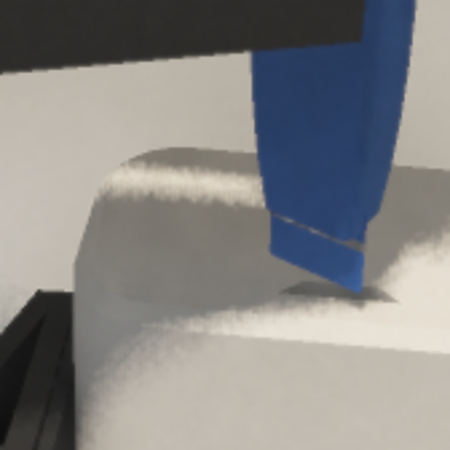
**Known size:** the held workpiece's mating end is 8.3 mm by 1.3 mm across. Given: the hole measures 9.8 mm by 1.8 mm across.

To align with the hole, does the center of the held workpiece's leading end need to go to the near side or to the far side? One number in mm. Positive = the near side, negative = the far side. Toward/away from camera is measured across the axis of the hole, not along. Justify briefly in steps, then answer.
Tip at [319, 270], hole at [340, 291]
Gap along the axis ≈ 2.5 mm
Pushed straight in, it lands at [317, 296]
Its miss has a component of 6.9 px to the near side
Scale that way ≈ 7.82 px/mm
Offset = 6.9 / 7.82 = 0.9 mm
So: -0.9

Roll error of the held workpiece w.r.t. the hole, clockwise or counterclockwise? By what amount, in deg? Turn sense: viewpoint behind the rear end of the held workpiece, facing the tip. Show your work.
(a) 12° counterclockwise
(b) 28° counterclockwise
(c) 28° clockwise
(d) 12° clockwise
Across its tip, its midline runs from [275, 251] to [363, 289]
Matched to the hole, that would run from [267, 266] to [370, 273]
So it's rolled about 28° clockwise
So: c

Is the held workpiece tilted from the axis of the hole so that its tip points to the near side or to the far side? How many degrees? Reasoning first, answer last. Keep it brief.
Tip at [319, 270]
10 mm back along its center line: [324, 168]
If it were straight, that would be at [328, 161]
The difference has a component of 6.3 px to the near side
At about 7.36 px/mm, that's 6.3 / 7.36 = 0.9 mm
Its rear end leans asin(0.9 / 10) = 5° that way, so its tip points to the far side
So: Far side, 5°
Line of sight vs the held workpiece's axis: 48°
